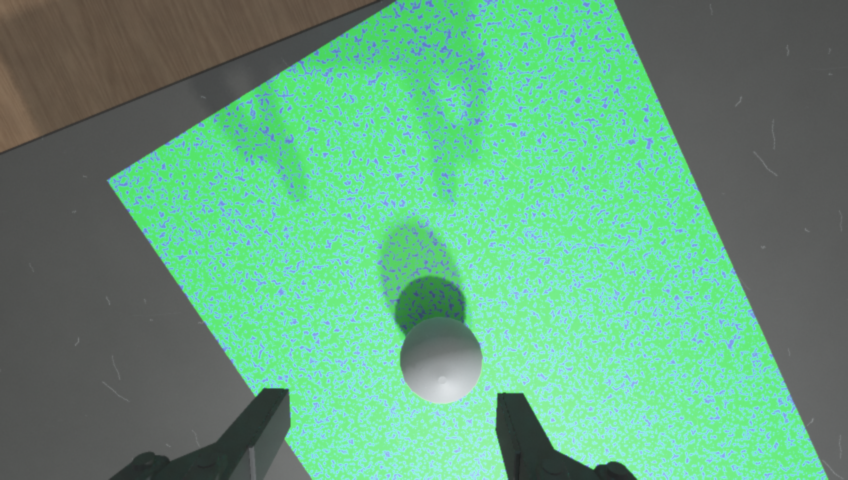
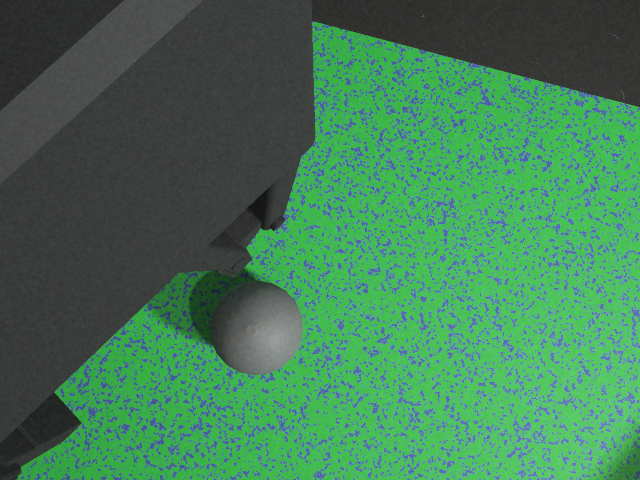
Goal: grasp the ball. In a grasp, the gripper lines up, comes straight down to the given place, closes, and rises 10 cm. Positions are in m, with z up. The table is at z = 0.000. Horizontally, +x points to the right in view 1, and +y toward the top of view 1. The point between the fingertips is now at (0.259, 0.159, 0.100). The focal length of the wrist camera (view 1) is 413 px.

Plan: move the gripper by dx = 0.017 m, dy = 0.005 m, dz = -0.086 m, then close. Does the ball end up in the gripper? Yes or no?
No

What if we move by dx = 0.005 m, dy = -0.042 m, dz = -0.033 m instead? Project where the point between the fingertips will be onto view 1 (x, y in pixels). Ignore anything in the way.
(412, 455)
